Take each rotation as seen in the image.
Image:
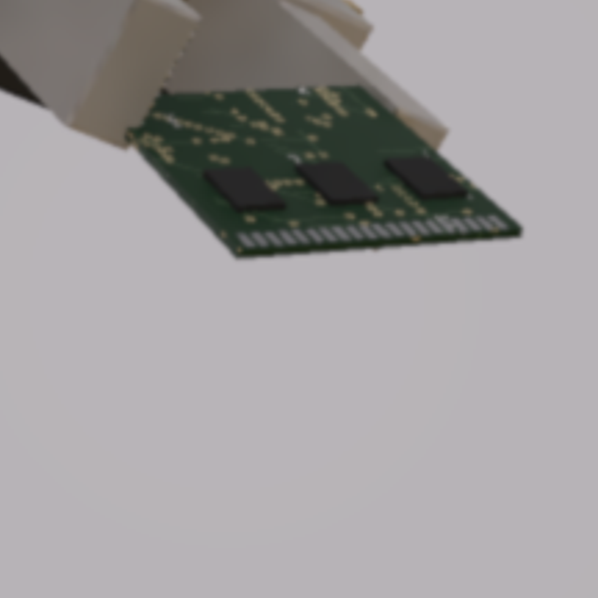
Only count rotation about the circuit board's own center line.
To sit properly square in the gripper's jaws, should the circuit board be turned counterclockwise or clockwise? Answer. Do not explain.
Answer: clockwise
